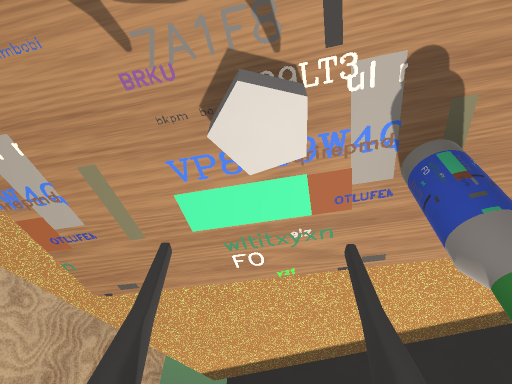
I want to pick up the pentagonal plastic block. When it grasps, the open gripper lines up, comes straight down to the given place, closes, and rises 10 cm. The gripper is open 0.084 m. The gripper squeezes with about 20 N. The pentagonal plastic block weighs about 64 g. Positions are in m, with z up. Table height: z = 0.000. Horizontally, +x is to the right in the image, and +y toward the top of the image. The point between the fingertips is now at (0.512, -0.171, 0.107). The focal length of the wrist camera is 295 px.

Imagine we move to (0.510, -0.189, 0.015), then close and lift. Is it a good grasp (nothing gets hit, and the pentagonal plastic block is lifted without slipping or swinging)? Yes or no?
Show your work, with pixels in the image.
Open fingertips: (200, 165) and (311, 166)
Their height above the table: 0.015 m
Way in: clear.
The fingers overlap it by 0.007 m from their tips.
They only catch its edge, so the first finger pushes it aside.
Answer: No
